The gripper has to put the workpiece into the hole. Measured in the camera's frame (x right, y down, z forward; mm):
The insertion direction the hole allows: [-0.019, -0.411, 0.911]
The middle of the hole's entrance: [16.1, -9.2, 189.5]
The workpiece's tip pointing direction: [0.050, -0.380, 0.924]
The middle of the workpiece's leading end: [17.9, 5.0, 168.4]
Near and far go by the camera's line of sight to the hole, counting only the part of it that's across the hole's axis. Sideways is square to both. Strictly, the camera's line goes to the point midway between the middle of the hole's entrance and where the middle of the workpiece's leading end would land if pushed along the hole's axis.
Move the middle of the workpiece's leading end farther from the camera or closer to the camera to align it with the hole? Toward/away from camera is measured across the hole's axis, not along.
Closer
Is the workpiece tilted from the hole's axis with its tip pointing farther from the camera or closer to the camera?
Farther
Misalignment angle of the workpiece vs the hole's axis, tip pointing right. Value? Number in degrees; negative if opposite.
3
